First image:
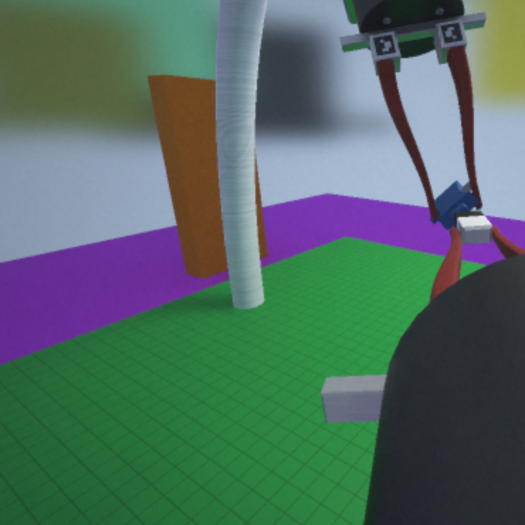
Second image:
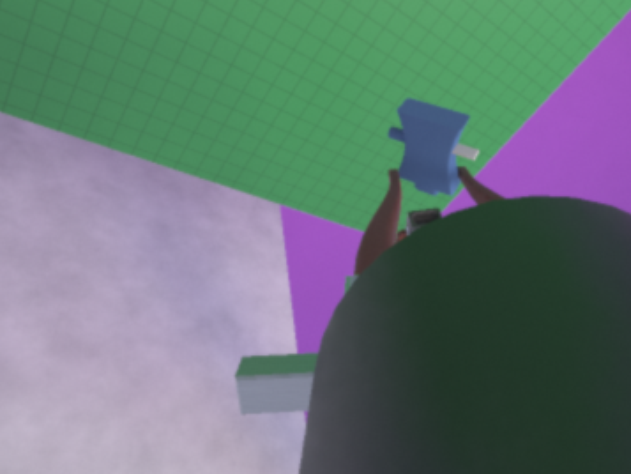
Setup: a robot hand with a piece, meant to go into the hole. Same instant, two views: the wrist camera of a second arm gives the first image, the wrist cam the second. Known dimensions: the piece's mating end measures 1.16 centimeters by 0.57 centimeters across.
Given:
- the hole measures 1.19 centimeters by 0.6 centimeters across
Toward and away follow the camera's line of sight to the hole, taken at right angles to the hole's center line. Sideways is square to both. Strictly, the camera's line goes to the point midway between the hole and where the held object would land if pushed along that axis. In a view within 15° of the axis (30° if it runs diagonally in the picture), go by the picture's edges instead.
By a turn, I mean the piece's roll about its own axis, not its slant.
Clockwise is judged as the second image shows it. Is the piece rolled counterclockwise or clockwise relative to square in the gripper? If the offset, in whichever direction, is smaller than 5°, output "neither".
clockwise
